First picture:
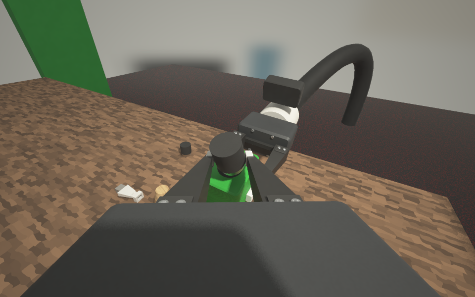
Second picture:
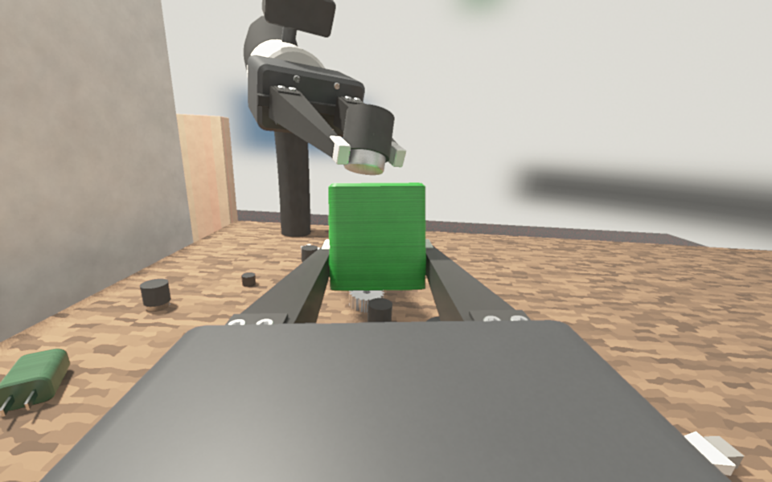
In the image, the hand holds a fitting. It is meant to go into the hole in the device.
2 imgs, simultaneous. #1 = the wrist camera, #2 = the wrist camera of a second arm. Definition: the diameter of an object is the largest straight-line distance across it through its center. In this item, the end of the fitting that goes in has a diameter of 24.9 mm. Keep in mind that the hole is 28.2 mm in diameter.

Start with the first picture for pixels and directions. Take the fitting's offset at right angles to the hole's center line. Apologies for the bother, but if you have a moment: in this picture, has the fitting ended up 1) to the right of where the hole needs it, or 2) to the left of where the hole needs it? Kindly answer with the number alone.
1

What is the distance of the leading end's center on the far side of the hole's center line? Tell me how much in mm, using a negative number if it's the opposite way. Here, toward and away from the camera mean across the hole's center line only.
-7.5
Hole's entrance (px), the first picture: [230, 166]
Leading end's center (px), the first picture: [232, 165]
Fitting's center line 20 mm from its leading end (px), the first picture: [228, 153]
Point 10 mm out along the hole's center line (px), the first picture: [229, 161]
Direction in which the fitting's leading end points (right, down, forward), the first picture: [0.19, 0.64, 0.75]
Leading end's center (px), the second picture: [363, 169]
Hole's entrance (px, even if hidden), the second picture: [374, 189]
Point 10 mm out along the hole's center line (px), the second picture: [373, 172]
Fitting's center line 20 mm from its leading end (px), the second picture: [367, 137]
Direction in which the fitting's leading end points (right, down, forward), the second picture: [-0.13, 0.99, -0.04]
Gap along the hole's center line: 12.1 mm
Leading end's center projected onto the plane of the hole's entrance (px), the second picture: [363, 190]
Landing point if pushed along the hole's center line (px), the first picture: [233, 172]

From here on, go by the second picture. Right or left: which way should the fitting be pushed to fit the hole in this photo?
It should be pushed to the right.
